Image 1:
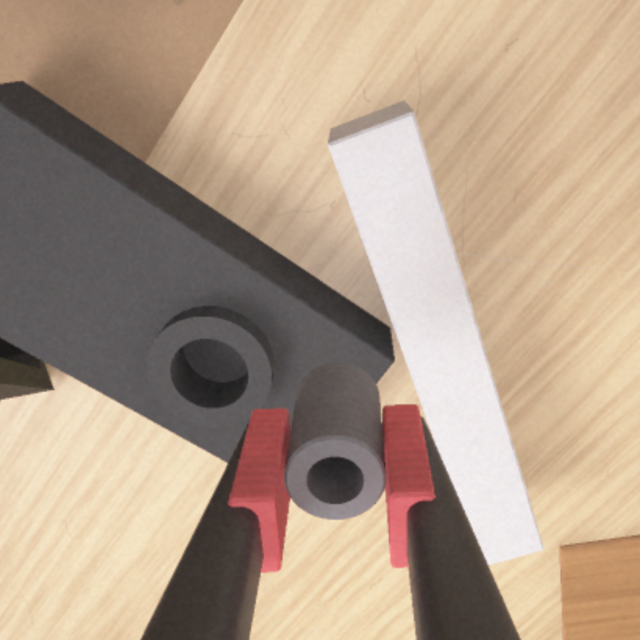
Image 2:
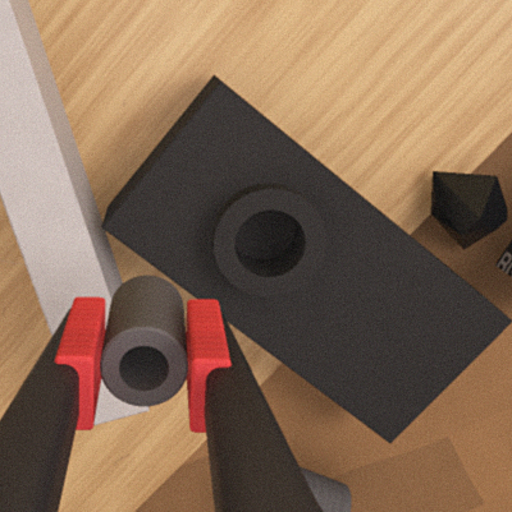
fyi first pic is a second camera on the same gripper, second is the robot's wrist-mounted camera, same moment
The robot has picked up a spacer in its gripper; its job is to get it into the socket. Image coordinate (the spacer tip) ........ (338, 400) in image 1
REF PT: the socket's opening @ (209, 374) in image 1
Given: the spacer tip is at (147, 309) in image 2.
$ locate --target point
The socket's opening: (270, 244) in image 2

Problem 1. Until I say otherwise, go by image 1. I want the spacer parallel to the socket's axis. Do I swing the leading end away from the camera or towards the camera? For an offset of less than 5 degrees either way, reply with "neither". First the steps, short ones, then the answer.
If it were straight, the spacer would be seen about 28° from end-on
It's seen about 28° from end-on
Its rear end leans 28 - 28 = 0°
Answer: neither

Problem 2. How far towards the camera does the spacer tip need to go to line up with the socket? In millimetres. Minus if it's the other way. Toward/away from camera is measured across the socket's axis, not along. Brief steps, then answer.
Image 1: leading end at (338, 400), socket at (209, 374)
Image 2: leading end at (147, 309), socket at (270, 244)
Let g be the gap along the axis, d the offset away from image 1's camera, and s the offset to the right in image 1
s ≈ 26.9 mm
In image 1 it looks -4.5 mm out along the axis: 0.47 g + 0.87 d - 0.16 s = -4.5
In image 2 it looks 1.8 mm out along the axis: 0.34 g - 0.67 d - 0.66 s = 1.8
Solving: g = 27.6 mm, d = -15.2 mm
Answer: -15.2
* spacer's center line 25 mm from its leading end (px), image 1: (335, 475)
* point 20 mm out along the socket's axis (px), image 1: (191, 417)
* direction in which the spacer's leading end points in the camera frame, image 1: [-0.02, -0.46, 0.89]
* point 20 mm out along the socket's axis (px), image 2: (283, 271)
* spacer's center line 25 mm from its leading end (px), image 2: (144, 364)
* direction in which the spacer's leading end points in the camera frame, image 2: [-0.01, -0.26, 0.97]
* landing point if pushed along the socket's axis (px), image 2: (149, 266)
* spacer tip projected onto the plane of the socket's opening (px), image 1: (340, 343)
